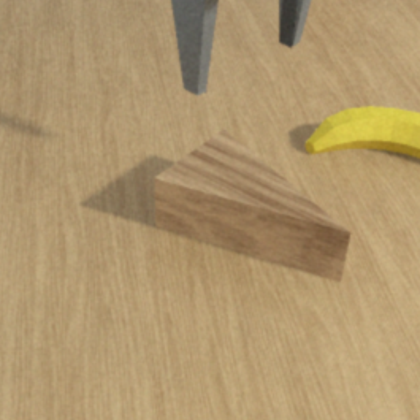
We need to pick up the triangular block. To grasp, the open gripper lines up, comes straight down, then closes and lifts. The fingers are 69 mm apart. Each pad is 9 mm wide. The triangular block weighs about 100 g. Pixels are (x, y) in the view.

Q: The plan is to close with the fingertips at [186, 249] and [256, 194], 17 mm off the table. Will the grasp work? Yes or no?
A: No
